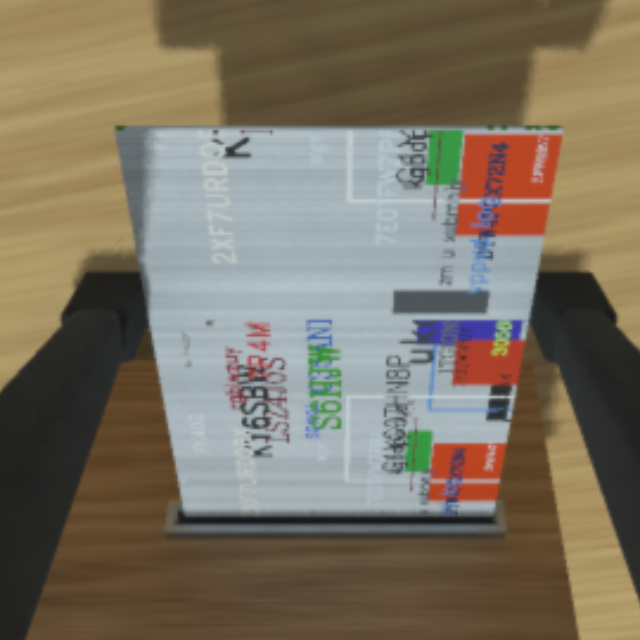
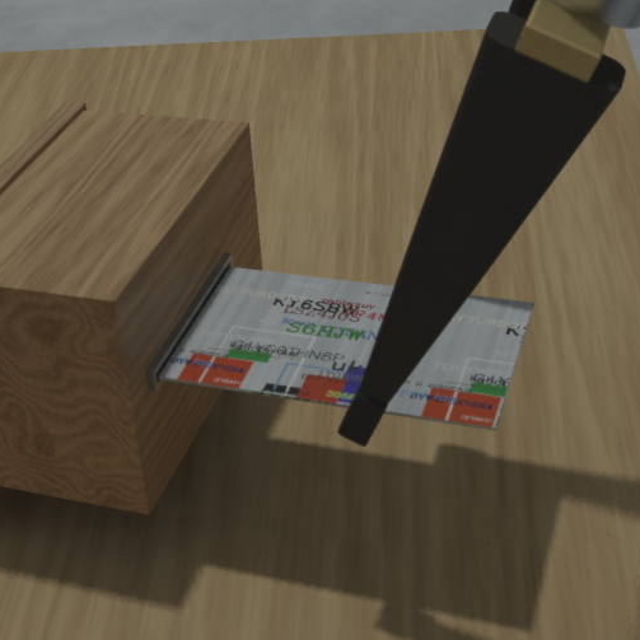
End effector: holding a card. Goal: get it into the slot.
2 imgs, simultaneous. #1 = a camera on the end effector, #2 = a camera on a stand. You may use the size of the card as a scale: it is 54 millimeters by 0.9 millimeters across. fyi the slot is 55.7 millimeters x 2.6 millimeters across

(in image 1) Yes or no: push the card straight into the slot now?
Yes. It's lined up and straight, so push it straight in.
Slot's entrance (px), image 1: x=335, y=516
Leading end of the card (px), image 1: x=338, y=515
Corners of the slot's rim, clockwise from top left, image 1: x=178, y=509, x=493, y=509, x=495, y=522, x=176, y=522
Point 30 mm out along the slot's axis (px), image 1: x=335, y=412
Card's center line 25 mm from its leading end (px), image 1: x=338, y=429
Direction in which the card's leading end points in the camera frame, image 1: [0.00, 0.73, 0.68]
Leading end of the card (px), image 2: x=196, y=319
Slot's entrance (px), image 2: x=196, y=318
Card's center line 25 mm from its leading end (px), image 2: x=283, y=331
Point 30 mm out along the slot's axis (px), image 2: x=301, y=332
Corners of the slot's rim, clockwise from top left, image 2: x=230, y=261, x=231, y=269, x=157, y=382, x=156, y=373
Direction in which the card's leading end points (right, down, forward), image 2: [-0.93, -0.11, 0.36]
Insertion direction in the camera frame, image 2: [-0.93, -0.11, 0.36]
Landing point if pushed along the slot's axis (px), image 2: x=195, y=319
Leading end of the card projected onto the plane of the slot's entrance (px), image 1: x=338, y=515
